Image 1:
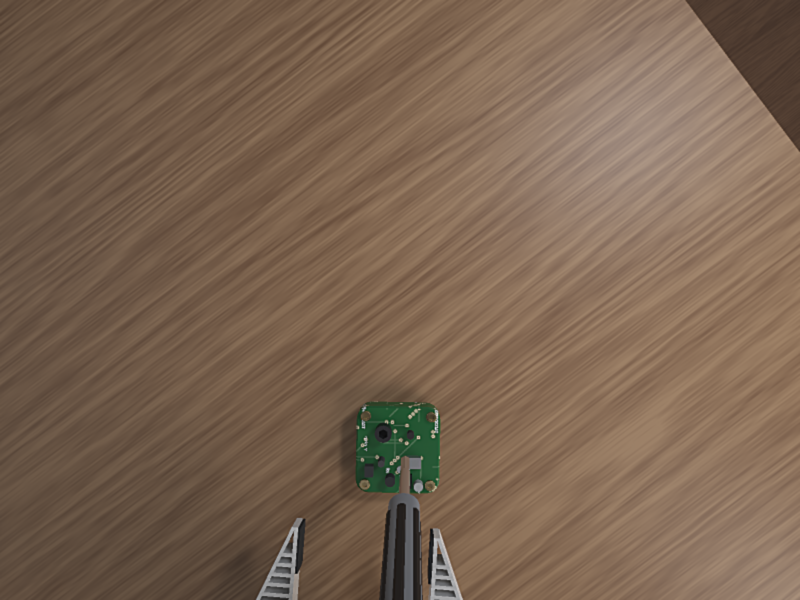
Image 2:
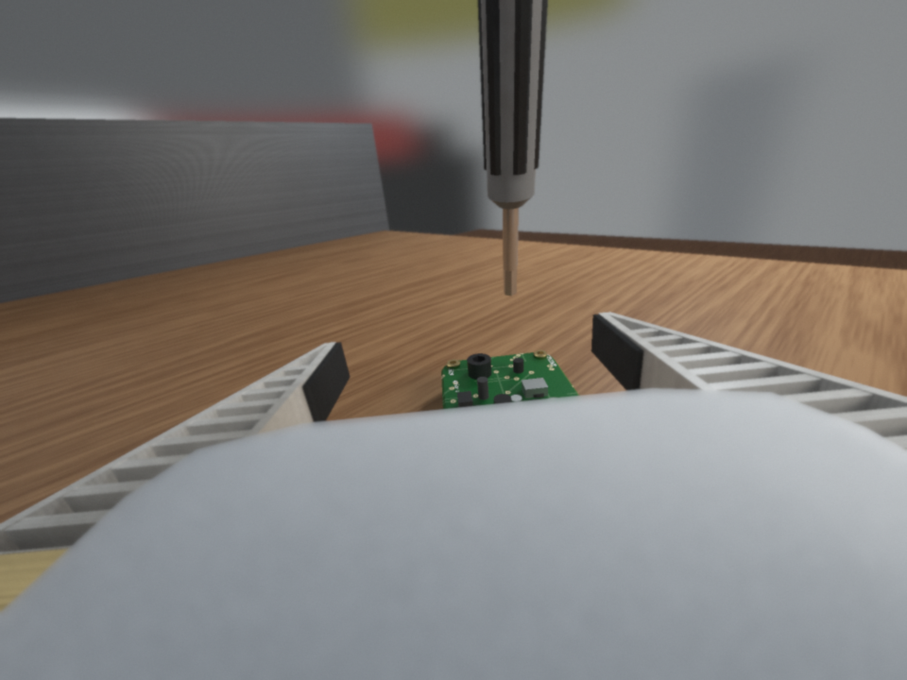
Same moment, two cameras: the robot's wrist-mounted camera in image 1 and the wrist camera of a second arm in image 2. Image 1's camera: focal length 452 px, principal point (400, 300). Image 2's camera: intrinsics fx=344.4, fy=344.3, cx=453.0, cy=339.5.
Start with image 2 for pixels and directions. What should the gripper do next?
Swing the grasped hex driver's rear end 15 deg away from the viewer, pivoting on its tip. Move the grasped hex driver 12.7 mm to the left and 2.6 mm away from the viewer. Then guide it straight in.
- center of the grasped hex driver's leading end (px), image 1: (405, 459)
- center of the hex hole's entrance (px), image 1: (383, 434)
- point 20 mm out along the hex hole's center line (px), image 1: (381, 445)
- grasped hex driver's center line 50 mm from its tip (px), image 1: (403, 535)
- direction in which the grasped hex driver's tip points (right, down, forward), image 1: [0.03, -0.25, 0.97]
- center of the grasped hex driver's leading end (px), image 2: (509, 293)
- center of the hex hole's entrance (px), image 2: (478, 358)
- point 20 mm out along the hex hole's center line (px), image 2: (475, 311)
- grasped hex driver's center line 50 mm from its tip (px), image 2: (511, 129)
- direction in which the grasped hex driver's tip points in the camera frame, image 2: [0.10, 0.76, 0.64]
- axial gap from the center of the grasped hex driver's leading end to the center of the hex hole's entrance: 27.4 mm
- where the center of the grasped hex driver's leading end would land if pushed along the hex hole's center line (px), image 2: (511, 360)
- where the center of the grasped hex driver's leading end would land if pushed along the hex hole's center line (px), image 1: (404, 442)
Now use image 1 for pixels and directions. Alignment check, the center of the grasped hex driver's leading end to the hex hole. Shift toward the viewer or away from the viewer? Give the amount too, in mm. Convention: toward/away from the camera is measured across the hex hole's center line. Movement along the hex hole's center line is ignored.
toward, 4.1 mm
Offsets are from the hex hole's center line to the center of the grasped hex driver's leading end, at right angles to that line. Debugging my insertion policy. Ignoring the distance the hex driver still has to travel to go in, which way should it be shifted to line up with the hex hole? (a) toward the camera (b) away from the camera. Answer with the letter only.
a
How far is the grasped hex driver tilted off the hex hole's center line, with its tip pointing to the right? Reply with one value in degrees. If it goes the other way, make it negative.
1
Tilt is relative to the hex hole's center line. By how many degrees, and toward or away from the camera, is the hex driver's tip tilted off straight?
15 degrees, toward the camera.
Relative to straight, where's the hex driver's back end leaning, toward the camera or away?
It's leaning away from the camera.
